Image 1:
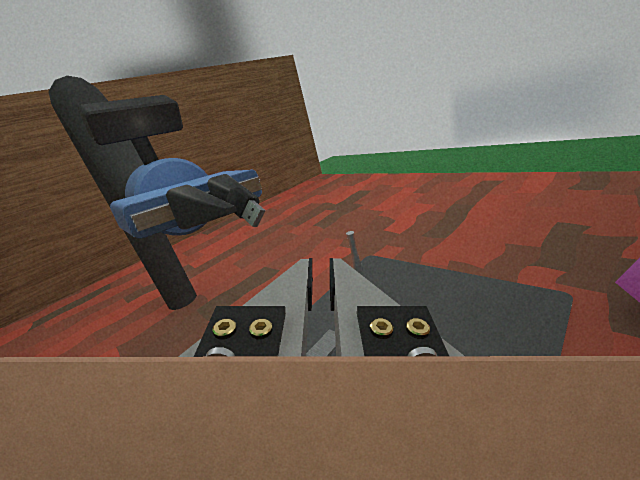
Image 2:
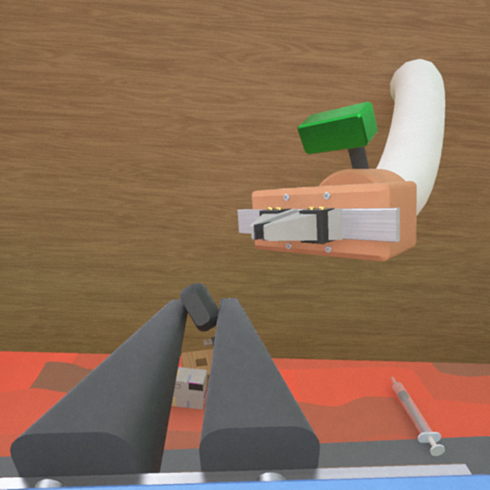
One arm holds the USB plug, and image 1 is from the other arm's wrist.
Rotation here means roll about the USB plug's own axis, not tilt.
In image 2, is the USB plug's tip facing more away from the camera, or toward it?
Away
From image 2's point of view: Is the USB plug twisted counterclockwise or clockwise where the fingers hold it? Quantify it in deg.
Counterclockwise, 29 deg
